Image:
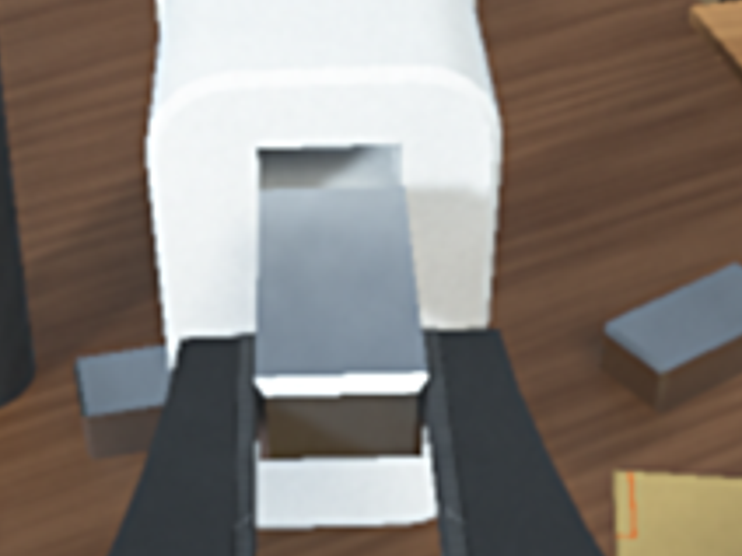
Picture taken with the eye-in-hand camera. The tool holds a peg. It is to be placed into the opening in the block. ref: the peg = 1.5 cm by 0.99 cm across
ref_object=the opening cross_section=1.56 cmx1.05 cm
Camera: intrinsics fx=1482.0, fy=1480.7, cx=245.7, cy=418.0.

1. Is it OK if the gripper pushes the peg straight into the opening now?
Yes. It's lined up and straight, so slide it straight in.

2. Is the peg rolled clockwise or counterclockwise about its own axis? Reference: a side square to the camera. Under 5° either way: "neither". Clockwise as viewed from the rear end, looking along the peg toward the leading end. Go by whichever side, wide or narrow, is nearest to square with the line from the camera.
neither

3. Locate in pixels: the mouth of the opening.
[329, 187]

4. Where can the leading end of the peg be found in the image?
[331, 223]

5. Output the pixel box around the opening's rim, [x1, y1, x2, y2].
[255, 142, 402, 229]

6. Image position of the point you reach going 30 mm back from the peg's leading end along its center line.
[340, 411]

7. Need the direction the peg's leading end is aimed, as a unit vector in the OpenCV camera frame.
[0.02, -0.66, 0.75]

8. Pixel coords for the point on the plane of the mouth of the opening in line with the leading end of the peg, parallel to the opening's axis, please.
[329, 186]
